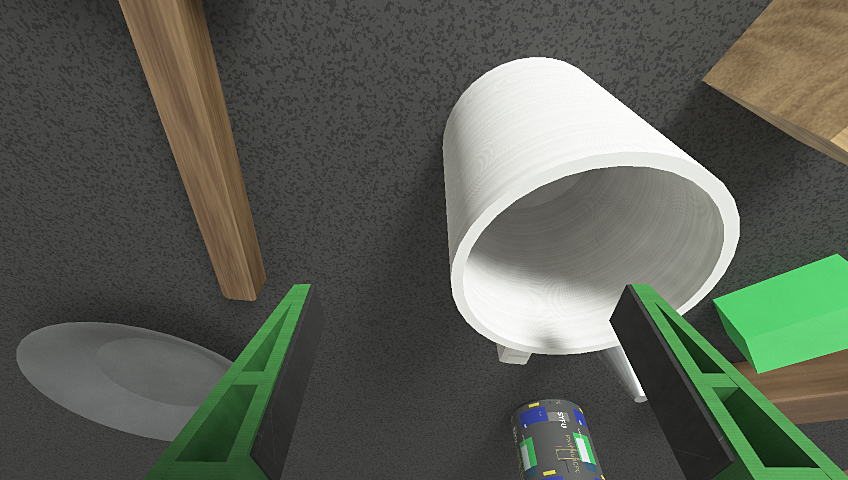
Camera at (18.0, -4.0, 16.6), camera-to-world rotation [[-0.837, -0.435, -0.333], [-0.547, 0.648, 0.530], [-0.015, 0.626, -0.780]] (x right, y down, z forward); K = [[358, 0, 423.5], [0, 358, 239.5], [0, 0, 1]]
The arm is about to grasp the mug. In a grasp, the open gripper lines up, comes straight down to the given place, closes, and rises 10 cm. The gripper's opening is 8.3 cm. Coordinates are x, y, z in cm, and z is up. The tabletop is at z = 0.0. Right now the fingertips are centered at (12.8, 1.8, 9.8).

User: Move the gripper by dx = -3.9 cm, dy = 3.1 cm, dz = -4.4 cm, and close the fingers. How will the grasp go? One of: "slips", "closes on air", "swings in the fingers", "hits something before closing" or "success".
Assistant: success

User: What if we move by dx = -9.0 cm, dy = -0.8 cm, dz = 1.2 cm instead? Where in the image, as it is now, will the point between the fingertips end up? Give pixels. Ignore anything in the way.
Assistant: (703, 419)

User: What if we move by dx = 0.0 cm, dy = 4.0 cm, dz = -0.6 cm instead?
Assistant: (396, 353)

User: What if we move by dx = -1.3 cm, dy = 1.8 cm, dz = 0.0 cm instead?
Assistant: (466, 350)

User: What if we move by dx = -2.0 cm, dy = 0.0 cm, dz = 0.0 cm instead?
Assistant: (520, 327)
